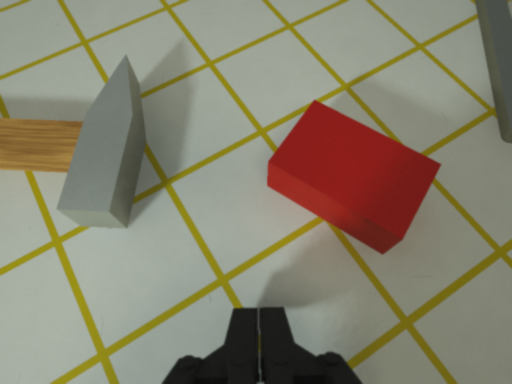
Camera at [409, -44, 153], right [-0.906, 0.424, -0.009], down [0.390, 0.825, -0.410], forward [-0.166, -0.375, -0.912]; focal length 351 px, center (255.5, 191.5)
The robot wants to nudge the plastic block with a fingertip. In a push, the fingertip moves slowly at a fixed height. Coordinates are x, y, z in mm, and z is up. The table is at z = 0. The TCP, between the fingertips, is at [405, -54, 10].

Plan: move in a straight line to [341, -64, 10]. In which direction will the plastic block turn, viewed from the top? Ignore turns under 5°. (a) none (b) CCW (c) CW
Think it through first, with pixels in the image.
The push goes from [258, 318] to [385, 228].
In the image, it goes mostly right.
The center of mass is at [347, 175].
The push's line passes below the center of mass.
Pushing right, below the center of mass, turns it counterclockwise.
Answer: b

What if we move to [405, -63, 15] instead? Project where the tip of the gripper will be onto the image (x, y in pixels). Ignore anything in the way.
[248, 295]
